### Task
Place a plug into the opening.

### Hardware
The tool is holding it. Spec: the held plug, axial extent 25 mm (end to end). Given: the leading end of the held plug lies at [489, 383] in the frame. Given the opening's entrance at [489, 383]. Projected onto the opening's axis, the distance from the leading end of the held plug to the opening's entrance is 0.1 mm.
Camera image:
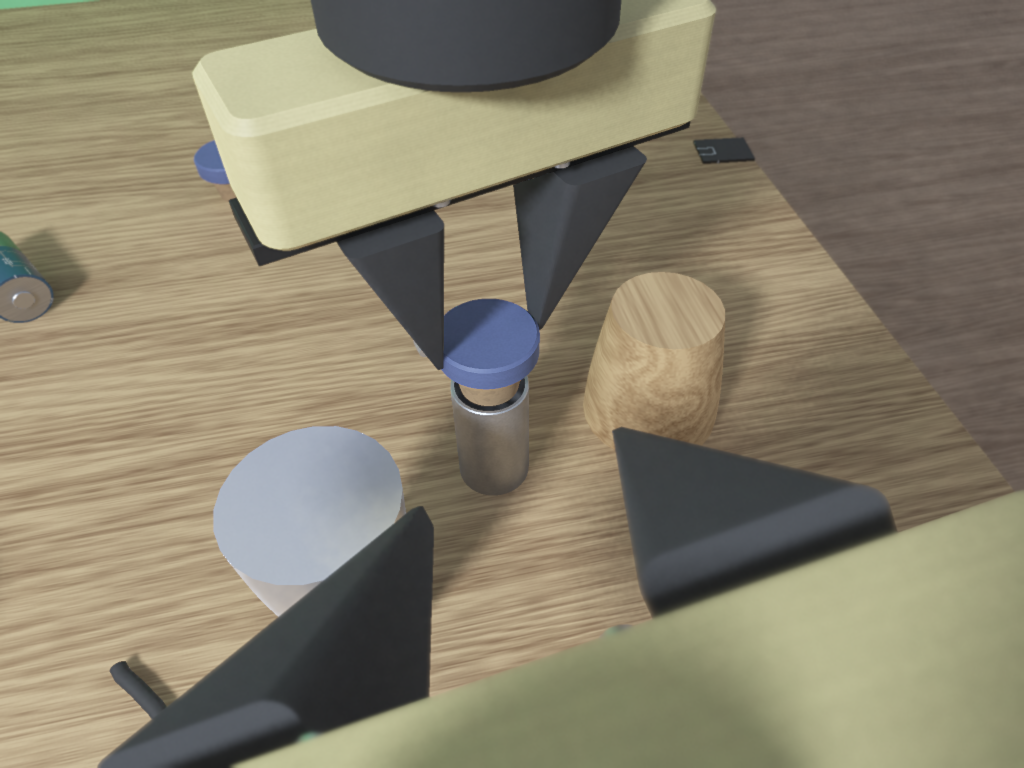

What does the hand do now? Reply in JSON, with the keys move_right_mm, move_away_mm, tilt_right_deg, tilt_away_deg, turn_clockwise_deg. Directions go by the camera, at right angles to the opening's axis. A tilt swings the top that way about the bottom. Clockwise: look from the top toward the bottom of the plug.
{"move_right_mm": 0.0, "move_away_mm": 0.1, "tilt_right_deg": 0, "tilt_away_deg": 0, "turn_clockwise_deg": 0}
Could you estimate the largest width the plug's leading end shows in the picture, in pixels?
59 px
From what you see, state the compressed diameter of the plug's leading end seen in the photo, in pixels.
44 px
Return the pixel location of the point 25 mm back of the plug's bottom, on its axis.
[486, 332]
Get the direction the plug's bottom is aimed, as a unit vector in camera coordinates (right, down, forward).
[0.01, 0.66, 0.75]
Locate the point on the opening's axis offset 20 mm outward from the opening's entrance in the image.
[487, 343]
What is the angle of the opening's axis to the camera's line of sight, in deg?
41.4 degrees
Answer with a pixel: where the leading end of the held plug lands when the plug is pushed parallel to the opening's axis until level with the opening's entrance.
[489, 383]
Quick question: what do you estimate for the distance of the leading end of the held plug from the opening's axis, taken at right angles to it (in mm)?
0 mm
